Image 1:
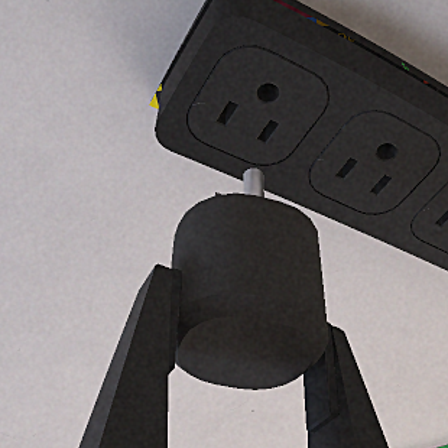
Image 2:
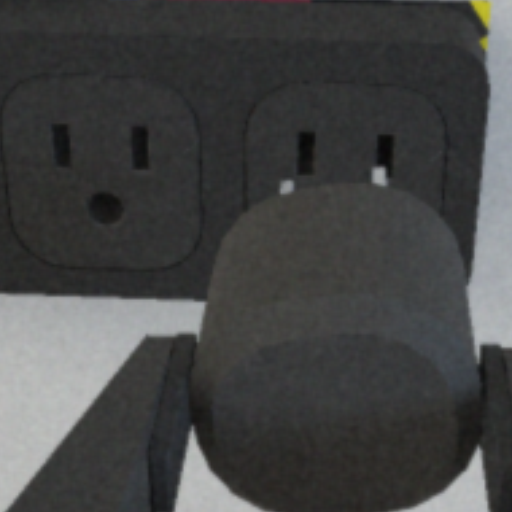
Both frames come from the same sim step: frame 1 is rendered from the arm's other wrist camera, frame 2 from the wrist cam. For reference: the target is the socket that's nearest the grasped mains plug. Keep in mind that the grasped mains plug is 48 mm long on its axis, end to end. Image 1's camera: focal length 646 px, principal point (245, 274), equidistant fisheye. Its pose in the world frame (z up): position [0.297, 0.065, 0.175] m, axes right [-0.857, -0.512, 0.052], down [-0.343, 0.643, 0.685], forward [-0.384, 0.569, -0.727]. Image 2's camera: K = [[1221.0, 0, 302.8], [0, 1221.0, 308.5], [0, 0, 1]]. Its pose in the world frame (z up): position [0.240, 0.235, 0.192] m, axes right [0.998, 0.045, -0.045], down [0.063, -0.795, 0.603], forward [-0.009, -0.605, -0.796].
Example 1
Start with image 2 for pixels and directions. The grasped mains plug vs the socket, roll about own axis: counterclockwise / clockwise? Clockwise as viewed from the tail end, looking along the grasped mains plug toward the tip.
Counterclockwise

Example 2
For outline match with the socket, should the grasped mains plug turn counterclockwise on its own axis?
No

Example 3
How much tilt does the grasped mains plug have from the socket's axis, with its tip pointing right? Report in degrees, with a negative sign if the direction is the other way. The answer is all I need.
0

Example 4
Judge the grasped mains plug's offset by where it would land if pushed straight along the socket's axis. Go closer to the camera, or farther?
Farther.

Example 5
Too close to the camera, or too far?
Too close.
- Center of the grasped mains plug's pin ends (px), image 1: (245, 192)
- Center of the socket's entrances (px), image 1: (257, 109)
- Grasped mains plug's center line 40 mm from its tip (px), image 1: (245, 324)
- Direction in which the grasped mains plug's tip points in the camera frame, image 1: [0.00, -0.75, 0.66]
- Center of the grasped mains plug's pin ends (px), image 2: (342, 226)
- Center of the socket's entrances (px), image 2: (344, 185)
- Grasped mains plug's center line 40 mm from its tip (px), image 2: (336, 389)
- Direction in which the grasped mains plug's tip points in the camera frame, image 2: [0.04, -0.51, 0.86]
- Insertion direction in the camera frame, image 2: [0.04, -0.51, 0.86]
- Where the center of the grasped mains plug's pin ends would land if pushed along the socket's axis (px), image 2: (345, 148)
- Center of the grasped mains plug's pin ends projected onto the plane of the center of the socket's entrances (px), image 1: (245, 126)

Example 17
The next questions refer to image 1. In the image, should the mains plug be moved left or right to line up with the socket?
Right
